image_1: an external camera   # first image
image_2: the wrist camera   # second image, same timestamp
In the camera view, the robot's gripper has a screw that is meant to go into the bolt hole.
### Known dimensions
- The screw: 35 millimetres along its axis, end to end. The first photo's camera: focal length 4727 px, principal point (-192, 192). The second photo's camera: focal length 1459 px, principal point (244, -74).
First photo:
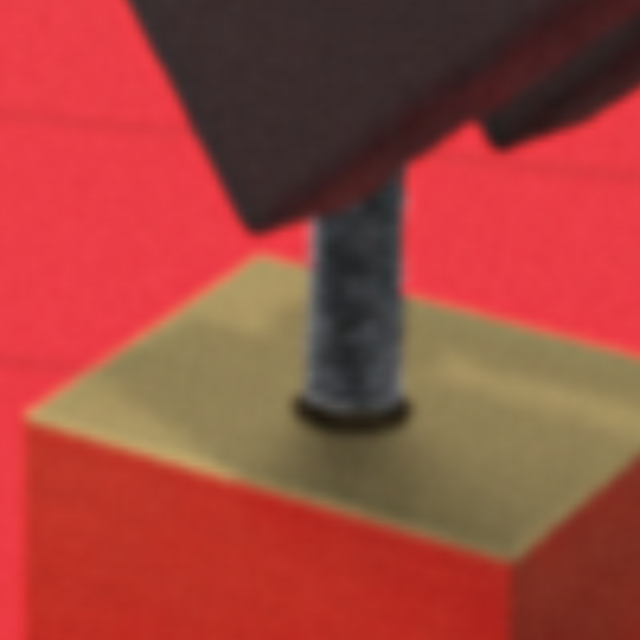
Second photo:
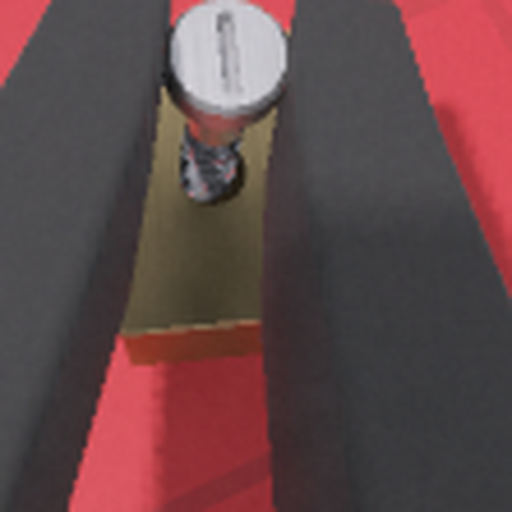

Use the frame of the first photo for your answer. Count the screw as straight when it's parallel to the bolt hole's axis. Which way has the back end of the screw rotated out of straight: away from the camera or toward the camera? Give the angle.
Away from the camera, 5°
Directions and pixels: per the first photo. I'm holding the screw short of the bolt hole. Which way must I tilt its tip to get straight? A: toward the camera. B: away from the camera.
B
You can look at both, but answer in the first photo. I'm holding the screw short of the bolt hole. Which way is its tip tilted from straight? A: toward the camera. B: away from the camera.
A
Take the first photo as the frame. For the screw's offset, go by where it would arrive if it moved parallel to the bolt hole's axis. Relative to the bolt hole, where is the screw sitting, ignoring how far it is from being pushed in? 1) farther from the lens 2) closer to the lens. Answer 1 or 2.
2
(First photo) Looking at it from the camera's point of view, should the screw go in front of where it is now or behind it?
behind
